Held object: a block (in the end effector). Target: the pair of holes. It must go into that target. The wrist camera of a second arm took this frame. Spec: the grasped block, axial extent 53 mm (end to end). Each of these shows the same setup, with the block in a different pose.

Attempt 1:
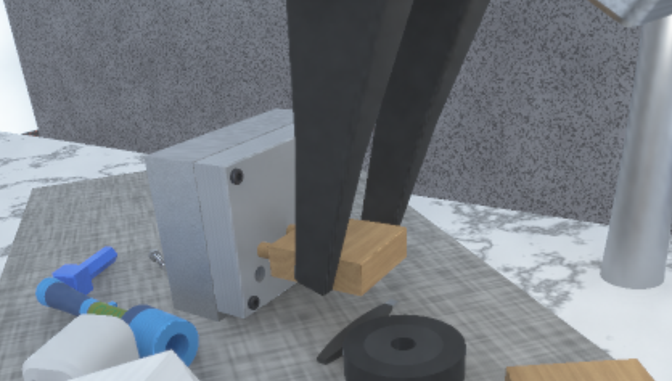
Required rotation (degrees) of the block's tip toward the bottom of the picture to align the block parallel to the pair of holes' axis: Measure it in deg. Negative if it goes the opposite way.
0

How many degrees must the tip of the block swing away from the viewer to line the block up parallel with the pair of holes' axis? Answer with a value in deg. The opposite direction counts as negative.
2

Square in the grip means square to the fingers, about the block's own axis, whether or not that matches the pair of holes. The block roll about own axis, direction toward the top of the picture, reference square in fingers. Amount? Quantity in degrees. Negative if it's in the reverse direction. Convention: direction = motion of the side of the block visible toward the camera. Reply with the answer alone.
0

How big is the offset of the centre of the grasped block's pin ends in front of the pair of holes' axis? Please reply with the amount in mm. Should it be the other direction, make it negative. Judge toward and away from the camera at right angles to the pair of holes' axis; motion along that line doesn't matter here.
5

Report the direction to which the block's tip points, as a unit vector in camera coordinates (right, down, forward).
[-0.82, -0.21, 0.53]

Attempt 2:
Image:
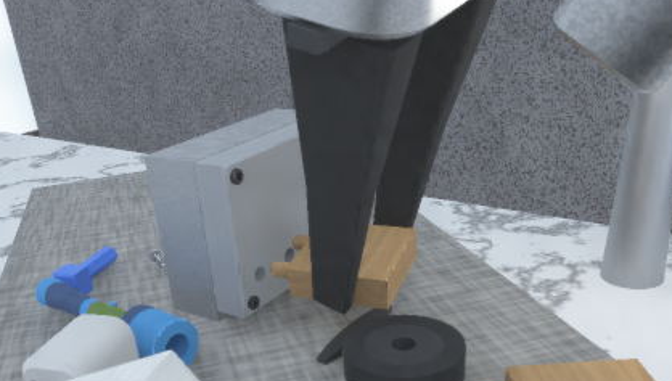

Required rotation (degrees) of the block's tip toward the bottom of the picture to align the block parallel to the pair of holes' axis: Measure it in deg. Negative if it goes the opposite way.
-5

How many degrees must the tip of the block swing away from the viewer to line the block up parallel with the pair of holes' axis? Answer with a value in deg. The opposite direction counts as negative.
9

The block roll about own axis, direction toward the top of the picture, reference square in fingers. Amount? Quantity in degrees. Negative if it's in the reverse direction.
0

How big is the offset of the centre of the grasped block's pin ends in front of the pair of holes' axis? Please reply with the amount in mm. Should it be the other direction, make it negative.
3

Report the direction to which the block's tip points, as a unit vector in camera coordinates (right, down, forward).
[-0.89, -0.13, 0.43]
